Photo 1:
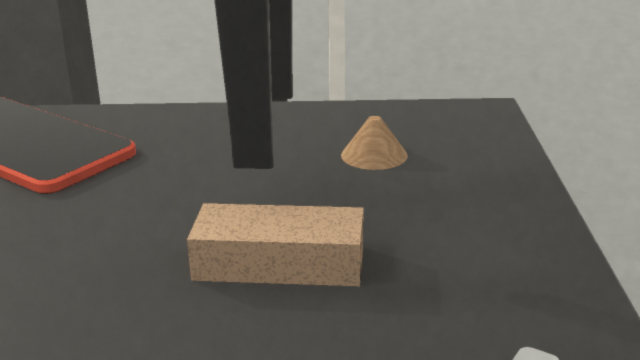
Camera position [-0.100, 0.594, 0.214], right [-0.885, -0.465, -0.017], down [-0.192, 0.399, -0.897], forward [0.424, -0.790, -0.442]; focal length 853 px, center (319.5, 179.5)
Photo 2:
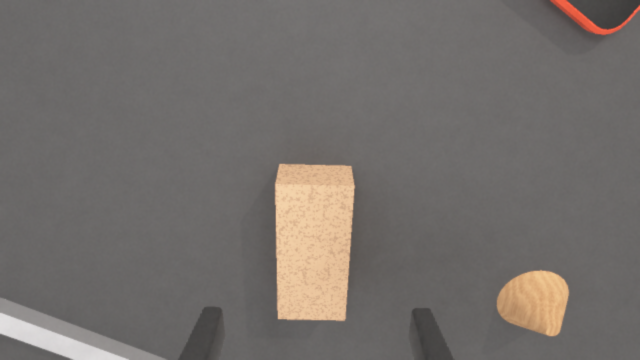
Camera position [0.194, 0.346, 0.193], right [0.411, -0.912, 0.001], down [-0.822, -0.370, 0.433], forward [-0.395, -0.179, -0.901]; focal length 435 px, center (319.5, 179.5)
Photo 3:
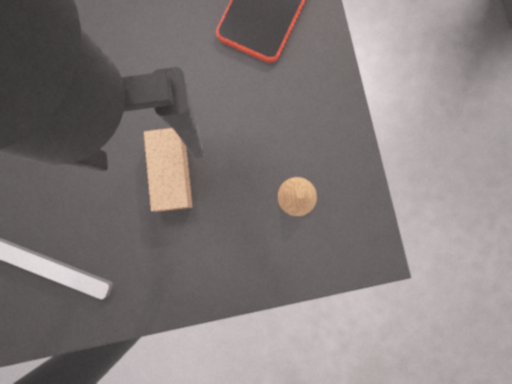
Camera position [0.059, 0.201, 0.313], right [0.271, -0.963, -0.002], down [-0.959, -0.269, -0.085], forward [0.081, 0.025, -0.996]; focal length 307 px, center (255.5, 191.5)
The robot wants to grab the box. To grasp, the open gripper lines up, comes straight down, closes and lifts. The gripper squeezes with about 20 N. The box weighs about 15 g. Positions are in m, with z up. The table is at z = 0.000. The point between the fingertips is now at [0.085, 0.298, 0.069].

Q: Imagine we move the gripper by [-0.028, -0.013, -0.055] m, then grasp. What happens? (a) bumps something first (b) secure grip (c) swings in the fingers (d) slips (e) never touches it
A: b

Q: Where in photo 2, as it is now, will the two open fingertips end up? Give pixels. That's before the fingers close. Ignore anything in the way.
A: [250, 291] and [384, 292]

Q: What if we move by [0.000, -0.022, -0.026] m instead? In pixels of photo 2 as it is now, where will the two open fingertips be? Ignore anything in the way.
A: [282, 296] and [442, 297]

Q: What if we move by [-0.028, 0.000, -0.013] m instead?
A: [208, 347] and [372, 347]

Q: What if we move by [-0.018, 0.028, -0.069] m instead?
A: [188, 235] and [322, 236]
